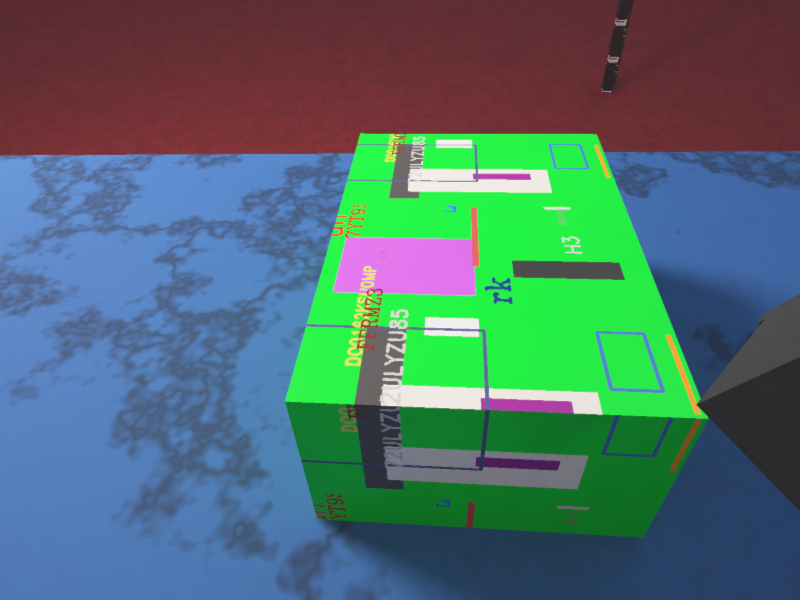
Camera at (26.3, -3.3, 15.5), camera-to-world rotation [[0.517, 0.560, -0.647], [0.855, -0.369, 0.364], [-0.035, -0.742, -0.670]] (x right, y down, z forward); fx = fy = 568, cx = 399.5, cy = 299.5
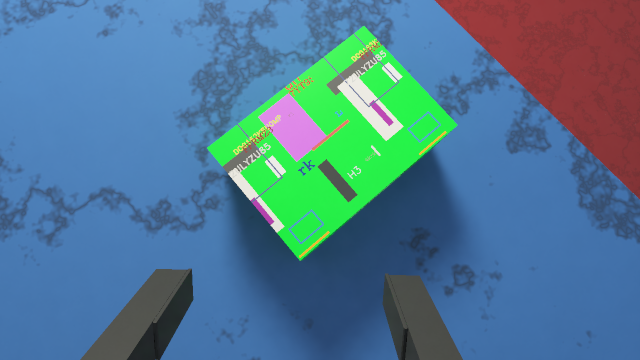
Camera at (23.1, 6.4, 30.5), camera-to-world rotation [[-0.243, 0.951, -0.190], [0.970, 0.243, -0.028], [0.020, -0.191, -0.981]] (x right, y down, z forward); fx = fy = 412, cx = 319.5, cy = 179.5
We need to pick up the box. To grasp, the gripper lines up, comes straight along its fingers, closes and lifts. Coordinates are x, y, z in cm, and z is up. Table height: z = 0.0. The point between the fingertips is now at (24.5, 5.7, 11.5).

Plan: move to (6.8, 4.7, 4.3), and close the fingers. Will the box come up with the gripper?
No

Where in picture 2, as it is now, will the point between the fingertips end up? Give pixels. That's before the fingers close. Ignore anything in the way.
(345, 24)

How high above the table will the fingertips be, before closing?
4.3 cm
